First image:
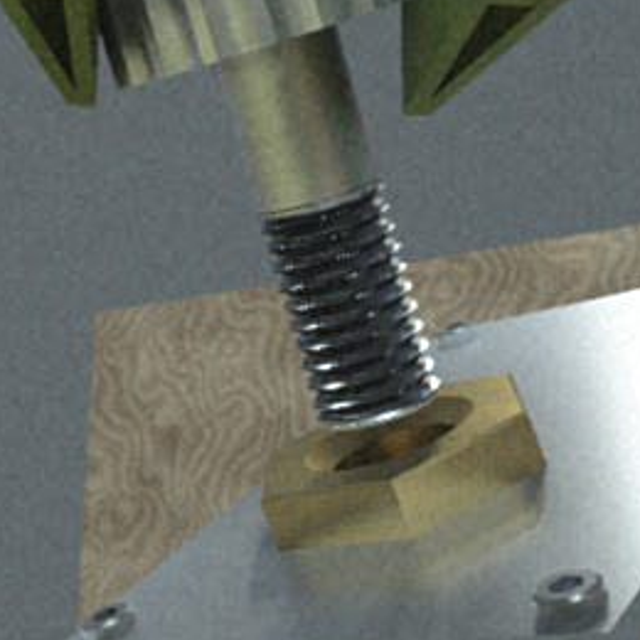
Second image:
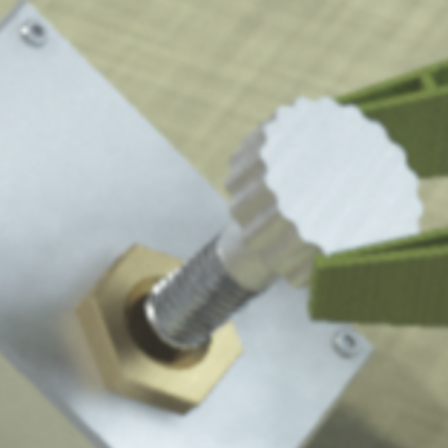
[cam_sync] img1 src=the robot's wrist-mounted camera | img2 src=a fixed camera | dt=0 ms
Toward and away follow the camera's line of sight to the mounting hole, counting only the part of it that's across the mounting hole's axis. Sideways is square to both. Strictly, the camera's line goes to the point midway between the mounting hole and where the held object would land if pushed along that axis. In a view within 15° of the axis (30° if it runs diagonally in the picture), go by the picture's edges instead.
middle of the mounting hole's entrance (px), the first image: [388, 432]
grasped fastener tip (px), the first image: [378, 408]
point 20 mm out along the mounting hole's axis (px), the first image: [312, 235]
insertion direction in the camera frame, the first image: [0.37, 0.92, 0.14]
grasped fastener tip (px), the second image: [176, 316]
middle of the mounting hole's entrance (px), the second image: [168, 322]
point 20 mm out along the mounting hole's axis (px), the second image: [235, 273]
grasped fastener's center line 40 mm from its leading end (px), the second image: [322, 197]
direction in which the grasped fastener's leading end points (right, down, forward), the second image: [-0.41, 0.40, 0.82]
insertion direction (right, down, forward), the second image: [-0.38, 0.34, 0.86]
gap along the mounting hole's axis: 2.5 mm
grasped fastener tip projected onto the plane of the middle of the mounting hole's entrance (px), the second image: [168, 322]
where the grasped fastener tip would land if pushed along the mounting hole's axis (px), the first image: [388, 432]
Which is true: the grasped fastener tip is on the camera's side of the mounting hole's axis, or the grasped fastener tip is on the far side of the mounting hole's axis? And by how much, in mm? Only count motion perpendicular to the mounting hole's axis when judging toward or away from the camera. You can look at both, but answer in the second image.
0.0 mm
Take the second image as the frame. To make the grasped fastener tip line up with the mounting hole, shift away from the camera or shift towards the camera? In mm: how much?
0.0 mm
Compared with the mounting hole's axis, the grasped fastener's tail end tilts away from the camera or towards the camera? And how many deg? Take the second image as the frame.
away, 4 deg
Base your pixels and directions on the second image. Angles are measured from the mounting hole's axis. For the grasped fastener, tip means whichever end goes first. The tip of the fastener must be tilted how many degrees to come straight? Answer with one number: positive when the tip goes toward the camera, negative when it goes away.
-4°
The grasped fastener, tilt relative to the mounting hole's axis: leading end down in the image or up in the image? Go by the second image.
down
